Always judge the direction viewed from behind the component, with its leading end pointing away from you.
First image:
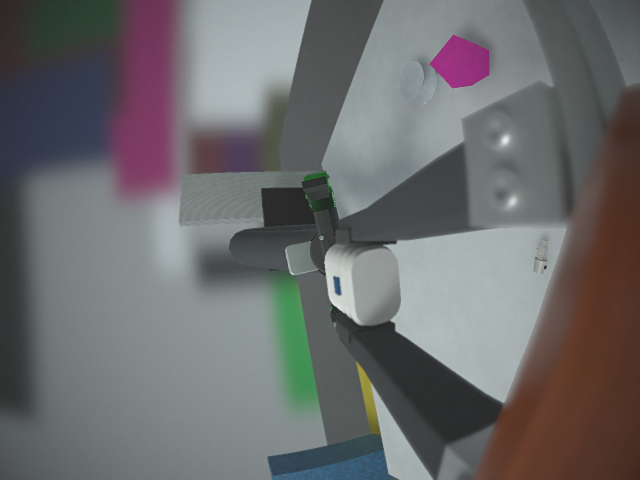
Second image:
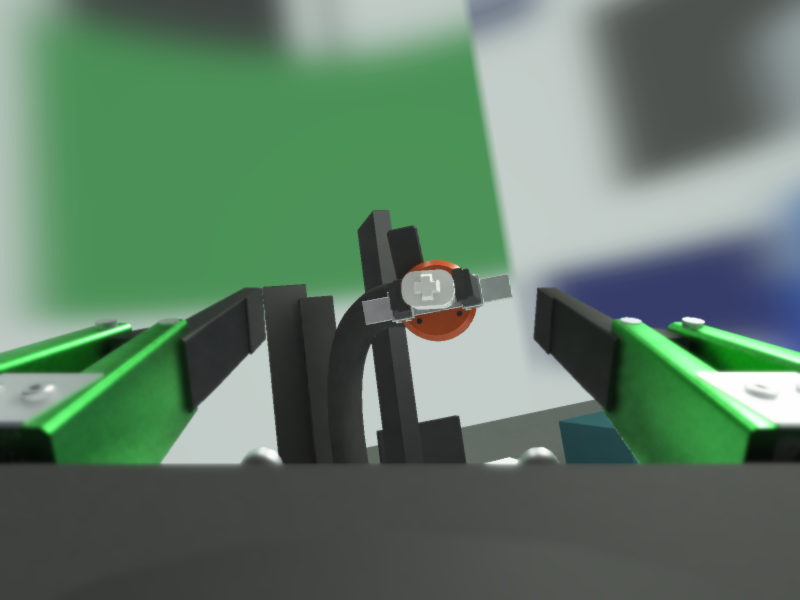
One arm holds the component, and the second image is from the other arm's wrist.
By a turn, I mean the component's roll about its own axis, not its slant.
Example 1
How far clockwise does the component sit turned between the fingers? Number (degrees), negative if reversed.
-8
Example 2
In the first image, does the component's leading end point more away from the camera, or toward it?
Away
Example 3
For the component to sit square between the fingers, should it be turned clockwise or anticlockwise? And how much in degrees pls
8° clockwise
